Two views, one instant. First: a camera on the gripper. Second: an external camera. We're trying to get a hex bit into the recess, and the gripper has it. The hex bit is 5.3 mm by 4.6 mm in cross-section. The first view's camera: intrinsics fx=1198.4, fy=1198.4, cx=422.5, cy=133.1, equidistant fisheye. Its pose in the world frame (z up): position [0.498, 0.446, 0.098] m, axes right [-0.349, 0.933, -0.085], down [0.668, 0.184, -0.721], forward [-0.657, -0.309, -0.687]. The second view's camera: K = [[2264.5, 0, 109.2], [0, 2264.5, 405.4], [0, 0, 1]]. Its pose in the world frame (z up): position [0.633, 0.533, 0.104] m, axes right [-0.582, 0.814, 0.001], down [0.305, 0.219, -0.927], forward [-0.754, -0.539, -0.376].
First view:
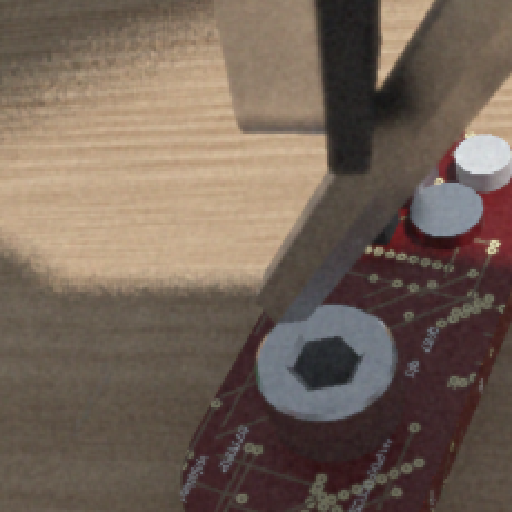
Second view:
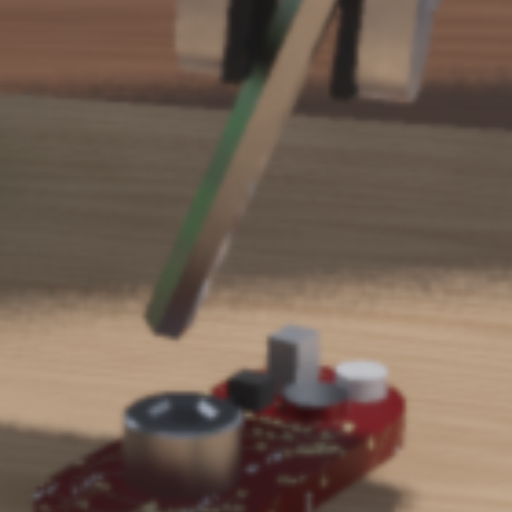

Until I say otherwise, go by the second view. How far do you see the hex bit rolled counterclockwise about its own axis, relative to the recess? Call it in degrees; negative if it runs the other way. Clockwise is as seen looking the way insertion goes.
+7
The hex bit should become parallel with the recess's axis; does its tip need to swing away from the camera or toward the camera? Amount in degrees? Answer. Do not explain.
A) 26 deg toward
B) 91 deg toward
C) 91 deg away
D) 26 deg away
A
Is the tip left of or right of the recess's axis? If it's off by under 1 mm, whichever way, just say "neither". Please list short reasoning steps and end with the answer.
Tip at (165, 324), recess at (182, 411)
Gap along the axis ≈ 10.2 mm
Pushed straight in, it lands at (164, 413)
Its miss has a component of 17.9 px left
Scale that way ≈ 9.34 px/mm
Offset = 17.9 / 9.34 = 1.9 mm
=> left
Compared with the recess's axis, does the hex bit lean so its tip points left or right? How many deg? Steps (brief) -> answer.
Tip at (165, 324)
30 mm back along its center line: (258, 118)
If it were straight, that would be at (168, 43)
The difference has a component of 88.8 px right
At about 10.21 px/mm, that's 88.8 / 10.21 = 8.7 mm
Its top leans asin(8.7 / 30) = 17° that way, so its tip points left
=> left, 17 deg
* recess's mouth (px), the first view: (324, 357)
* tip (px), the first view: (285, 296)
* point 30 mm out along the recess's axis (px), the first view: (263, 109)
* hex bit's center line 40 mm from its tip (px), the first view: (440, 81)
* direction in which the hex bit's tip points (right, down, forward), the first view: [-0.31, 0.40, 0.86]
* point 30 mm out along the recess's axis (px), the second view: (186, 140)
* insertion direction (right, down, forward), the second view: [0.00, 0.93, 0.38]
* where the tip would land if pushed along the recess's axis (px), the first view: (305, 367)
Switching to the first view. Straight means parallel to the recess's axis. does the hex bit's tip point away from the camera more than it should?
yes
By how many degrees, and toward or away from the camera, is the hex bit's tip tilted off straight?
27 degrees, away from the camera.
